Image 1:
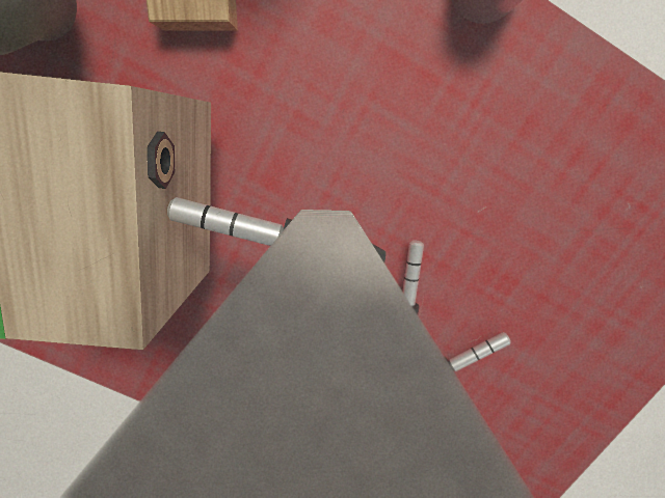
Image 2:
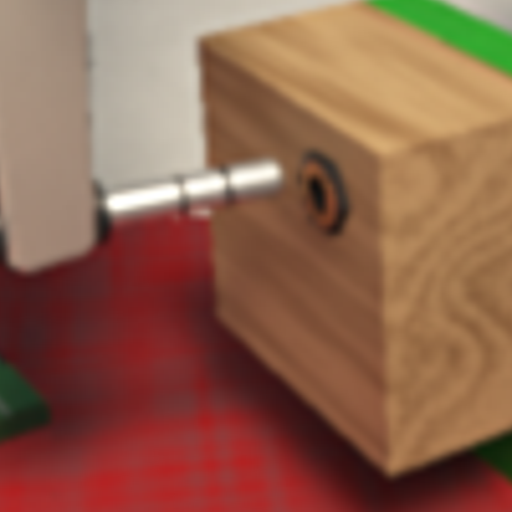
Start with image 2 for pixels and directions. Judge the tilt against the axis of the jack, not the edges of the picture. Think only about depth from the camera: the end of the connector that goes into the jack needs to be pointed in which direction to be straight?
Away from the camera
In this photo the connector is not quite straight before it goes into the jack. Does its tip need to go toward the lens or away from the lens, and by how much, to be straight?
Away from the lens, 9°
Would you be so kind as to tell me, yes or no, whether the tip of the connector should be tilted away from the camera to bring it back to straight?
Yes
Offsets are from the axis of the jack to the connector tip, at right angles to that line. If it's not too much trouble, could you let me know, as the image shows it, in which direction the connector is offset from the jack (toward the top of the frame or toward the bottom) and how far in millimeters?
Toward the top of the frame, 5 mm
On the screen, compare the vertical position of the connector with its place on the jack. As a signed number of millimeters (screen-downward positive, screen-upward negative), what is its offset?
-5 mm
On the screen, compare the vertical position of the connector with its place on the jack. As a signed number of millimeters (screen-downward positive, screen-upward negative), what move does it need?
+5 mm
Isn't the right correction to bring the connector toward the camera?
Yes
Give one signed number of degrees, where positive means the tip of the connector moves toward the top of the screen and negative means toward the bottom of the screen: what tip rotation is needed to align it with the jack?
4
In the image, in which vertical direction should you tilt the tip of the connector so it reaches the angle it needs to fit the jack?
Up
